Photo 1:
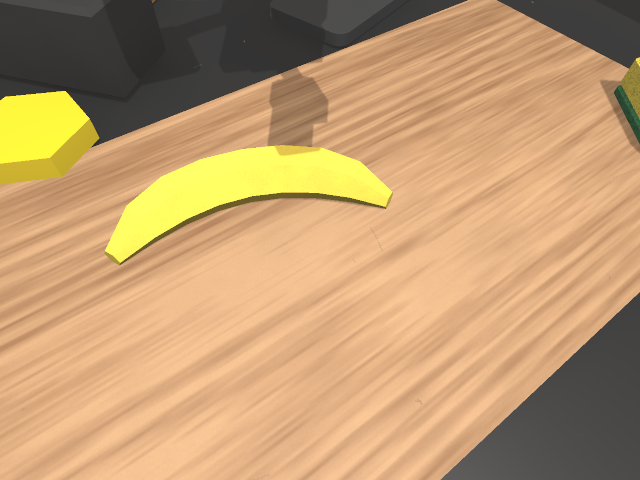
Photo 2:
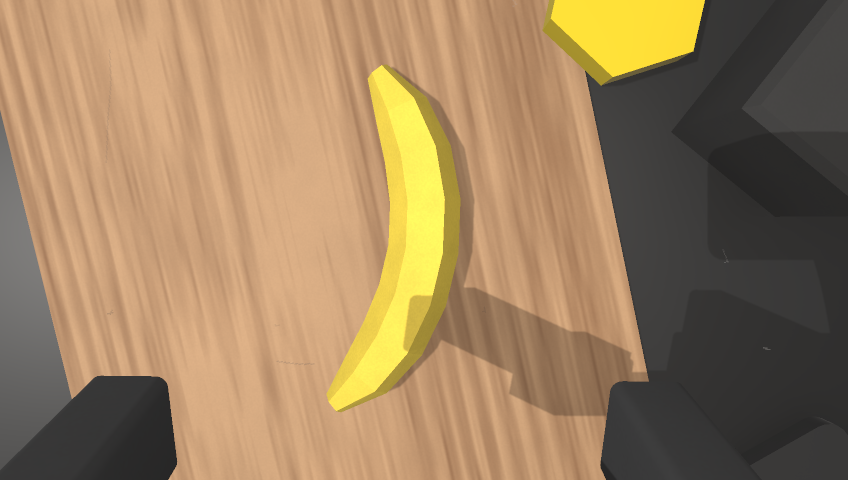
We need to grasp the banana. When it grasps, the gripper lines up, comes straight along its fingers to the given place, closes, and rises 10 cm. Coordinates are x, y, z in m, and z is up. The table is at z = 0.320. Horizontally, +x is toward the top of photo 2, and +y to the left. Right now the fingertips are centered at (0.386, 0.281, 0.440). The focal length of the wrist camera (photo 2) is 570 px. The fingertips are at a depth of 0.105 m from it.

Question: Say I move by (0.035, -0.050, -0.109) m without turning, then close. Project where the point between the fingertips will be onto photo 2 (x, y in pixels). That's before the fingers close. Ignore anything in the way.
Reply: (534, 227)

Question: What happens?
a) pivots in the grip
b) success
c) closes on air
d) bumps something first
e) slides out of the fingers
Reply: d
